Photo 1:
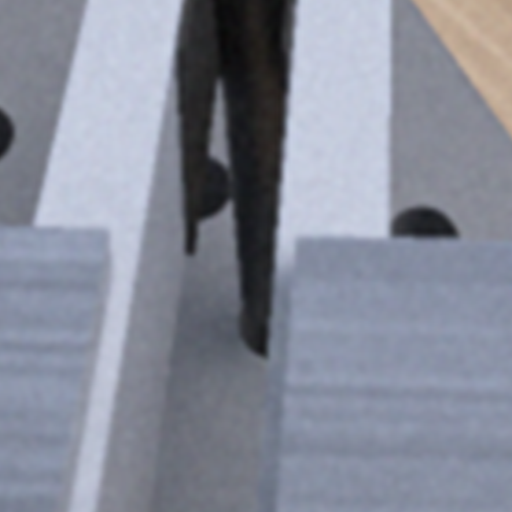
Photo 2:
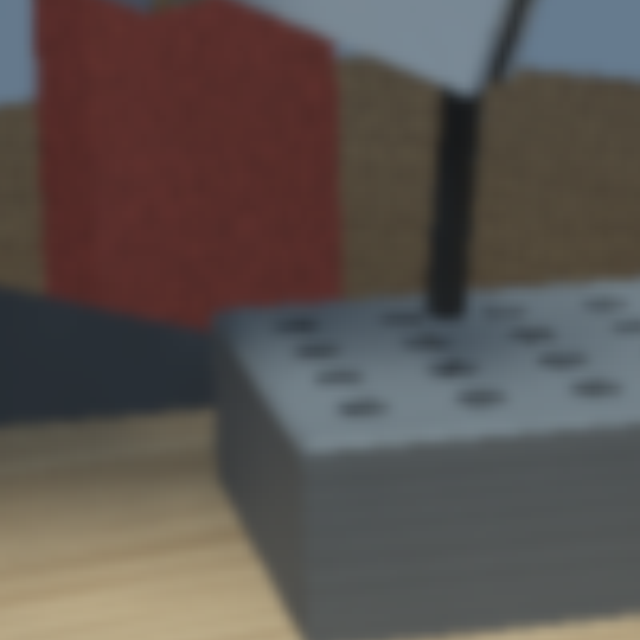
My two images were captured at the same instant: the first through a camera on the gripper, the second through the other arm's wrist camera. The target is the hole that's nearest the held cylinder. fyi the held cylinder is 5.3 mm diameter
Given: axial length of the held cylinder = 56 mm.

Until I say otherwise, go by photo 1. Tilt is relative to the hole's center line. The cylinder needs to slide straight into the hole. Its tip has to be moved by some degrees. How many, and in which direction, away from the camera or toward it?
5.5 degrees, away from the camera.
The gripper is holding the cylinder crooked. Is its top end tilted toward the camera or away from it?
away
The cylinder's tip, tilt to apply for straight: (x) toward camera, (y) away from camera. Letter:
y
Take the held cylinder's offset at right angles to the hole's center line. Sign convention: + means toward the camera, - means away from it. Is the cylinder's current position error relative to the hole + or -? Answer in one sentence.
The error is +.
